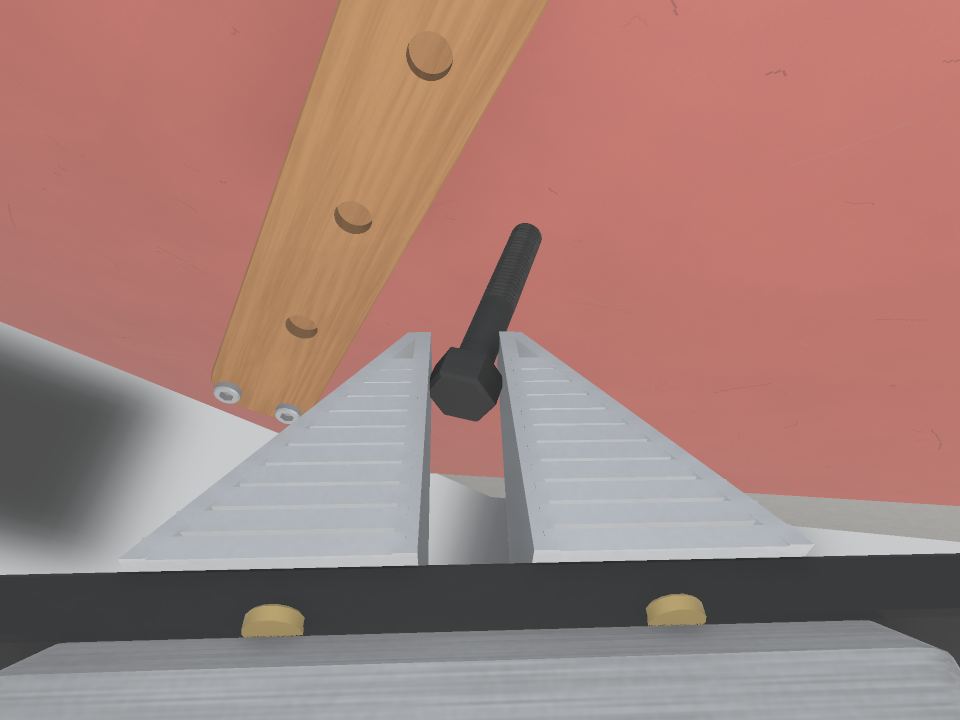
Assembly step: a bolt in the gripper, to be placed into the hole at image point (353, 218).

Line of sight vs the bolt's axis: 35°
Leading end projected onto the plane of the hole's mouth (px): (526, 226)
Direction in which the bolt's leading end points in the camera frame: [0.28, -0.69, 0.67]
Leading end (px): (526, 235)
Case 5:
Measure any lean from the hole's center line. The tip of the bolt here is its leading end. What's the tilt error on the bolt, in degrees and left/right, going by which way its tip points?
14° right
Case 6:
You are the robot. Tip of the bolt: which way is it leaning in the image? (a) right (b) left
a
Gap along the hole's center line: 3.1 mm
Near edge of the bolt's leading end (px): (530, 223)
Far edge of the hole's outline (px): (352, 233)
